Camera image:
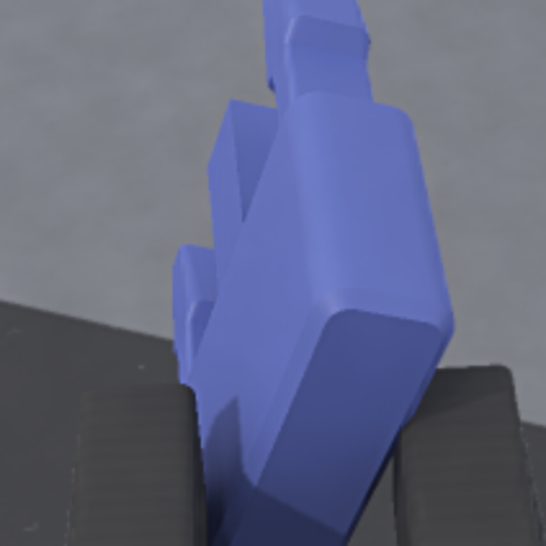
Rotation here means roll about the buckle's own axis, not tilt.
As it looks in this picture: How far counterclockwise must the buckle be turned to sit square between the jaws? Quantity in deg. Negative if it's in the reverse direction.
+20
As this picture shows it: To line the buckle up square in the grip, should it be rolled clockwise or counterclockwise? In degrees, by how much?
20 degrees counterclockwise
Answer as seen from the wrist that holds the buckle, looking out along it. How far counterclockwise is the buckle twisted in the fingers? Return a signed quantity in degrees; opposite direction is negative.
-20
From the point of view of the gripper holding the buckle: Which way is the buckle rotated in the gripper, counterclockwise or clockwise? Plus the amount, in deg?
20 degrees clockwise
